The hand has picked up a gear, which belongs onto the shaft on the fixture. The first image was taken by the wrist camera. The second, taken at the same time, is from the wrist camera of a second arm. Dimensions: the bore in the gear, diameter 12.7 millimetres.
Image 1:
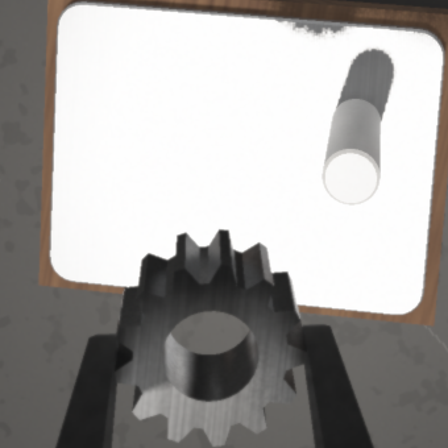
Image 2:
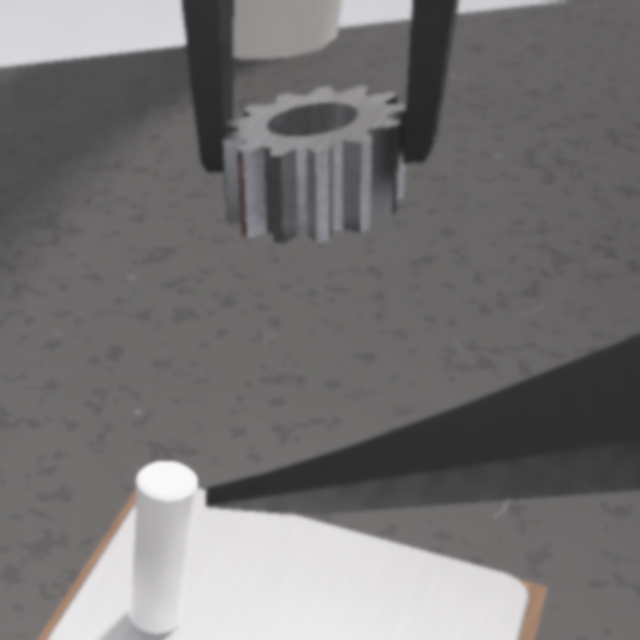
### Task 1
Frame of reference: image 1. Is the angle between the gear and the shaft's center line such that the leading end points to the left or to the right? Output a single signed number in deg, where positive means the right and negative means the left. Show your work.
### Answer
Leading end at (209, 313)
10 mm back along its center line: (210, 346)
If it were straight, that would be at (198, 346)
The difference has a component of 12.1 px to the right
At about 7.43 px/mm, that's 12.1 / 7.43 = 1.6 mm
Its back end leans asin(1.6 / 10) = 9° that way, so its leading end points to the left
=> -9
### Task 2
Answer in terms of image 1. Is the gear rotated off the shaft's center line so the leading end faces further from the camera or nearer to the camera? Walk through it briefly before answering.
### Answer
Leading end at (209, 313)
10 mm back along its center line: (210, 346)
If it were straight, that would be at (198, 346)
The difference has a component of 2.6 px nearer to the camera
At about 6.92 px/mm, that's 2.6 / 6.92 = 0.4 mm
Its back end leans asin(0.4 / 10) = 2° that way, so its leading end points further from the camera
=> Further
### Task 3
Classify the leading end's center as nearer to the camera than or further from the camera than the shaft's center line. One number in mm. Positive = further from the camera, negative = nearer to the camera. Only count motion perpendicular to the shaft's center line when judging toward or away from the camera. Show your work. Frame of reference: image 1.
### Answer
Image 1: leading end at (209, 313), shaft at (350, 178)
Image 2: leading end at (312, 205), shaft at (167, 478)
Let g be the gap along the axis, d the offset away from image 1's camera, and s the offset to the right in image 1
s ≈ -17.8 mm
In image 1 it looks 21.1 mm out along the axis: 0.32 g + 0.94 d + 0.12 s = 21.1
In image 2 it looks 42.8 mm out along the axis: 0.78 g + 0.57 d + 0.28 s = 42.8
Solving: g = 57.5 mm, d = 5.1 mm
=> 5.1
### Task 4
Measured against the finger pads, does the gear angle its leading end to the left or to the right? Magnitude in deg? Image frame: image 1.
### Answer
0 degrees
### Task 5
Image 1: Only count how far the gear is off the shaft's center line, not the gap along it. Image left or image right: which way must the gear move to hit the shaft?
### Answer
Image right
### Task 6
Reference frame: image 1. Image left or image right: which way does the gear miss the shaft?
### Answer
Image left
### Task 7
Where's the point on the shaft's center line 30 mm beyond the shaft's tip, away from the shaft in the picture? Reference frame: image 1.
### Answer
(345, 236)
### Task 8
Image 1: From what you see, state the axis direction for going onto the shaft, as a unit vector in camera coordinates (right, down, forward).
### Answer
[0.09, -0.15, 0.98]
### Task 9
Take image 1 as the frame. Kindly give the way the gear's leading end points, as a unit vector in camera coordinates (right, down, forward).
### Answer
[-0.07, -0.14, 0.99]
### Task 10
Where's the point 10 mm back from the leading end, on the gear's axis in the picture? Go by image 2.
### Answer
(312, 139)
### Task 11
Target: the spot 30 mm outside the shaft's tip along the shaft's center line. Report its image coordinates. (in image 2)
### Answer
(178, 346)
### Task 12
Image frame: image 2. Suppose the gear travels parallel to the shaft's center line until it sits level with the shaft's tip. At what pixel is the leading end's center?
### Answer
(262, 496)
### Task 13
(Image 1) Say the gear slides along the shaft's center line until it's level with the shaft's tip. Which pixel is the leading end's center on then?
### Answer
(256, 180)
